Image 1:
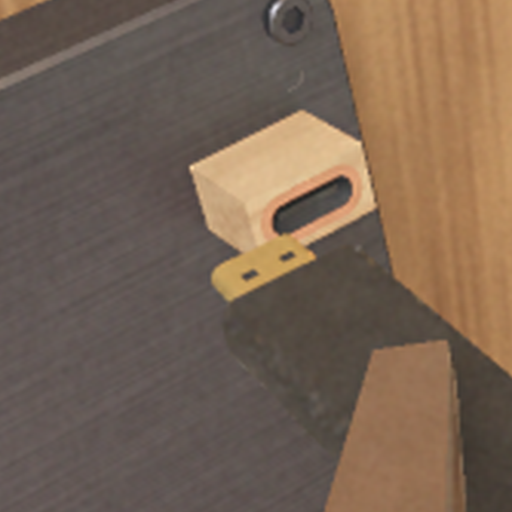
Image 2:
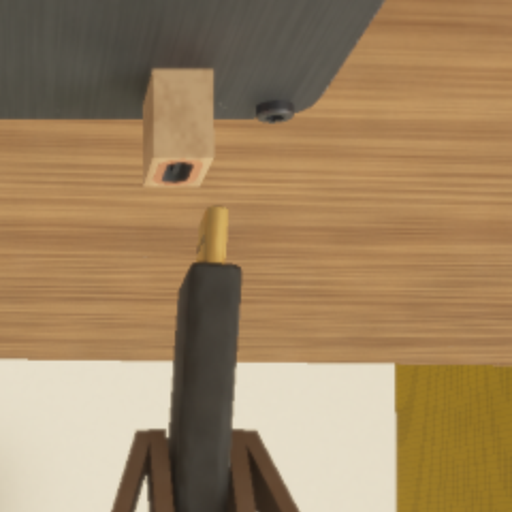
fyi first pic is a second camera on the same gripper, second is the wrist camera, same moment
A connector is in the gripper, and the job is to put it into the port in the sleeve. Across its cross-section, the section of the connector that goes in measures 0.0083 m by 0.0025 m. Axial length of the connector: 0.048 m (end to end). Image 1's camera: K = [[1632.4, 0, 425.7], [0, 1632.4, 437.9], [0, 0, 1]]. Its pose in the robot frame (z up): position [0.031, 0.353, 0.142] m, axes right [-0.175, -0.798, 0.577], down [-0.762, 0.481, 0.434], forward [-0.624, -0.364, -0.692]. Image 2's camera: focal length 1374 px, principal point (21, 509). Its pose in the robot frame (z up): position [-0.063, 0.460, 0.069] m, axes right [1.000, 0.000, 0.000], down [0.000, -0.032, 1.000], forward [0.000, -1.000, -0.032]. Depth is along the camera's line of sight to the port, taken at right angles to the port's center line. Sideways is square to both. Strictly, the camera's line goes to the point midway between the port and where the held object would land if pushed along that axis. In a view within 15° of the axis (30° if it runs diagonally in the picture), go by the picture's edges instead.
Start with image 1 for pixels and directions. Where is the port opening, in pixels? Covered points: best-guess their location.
(312, 205)

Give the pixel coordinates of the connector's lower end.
(252, 260)

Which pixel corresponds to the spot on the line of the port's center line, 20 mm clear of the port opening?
(439, 285)

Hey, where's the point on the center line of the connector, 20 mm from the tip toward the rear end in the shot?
(376, 375)

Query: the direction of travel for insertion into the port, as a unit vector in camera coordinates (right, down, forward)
[-0.58, -0.43, 0.69]

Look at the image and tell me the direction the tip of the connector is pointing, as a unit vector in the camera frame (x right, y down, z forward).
[-0.55, -0.52, 0.66]

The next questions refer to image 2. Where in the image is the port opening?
(177, 172)

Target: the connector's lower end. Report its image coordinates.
(213, 216)

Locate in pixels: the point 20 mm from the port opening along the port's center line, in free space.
(177, 338)

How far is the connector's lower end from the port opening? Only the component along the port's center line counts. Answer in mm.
7.9 mm

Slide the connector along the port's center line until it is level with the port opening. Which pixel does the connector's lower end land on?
(213, 146)

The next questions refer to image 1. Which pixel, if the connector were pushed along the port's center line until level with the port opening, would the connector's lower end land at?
(208, 228)

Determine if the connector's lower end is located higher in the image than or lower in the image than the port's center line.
Lower

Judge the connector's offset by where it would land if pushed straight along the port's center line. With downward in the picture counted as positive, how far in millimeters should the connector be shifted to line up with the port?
-7.0 mm

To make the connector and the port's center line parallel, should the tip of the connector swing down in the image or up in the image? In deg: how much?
5 degrees down

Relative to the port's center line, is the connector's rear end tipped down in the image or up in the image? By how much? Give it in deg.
5 degrees down

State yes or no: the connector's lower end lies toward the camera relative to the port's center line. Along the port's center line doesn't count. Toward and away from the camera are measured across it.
Yes

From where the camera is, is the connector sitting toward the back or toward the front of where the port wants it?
front

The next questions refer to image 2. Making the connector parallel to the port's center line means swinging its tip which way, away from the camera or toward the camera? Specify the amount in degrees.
3 degrees toward

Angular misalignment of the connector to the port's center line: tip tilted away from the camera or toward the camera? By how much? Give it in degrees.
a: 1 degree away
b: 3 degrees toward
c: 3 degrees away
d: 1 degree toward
c
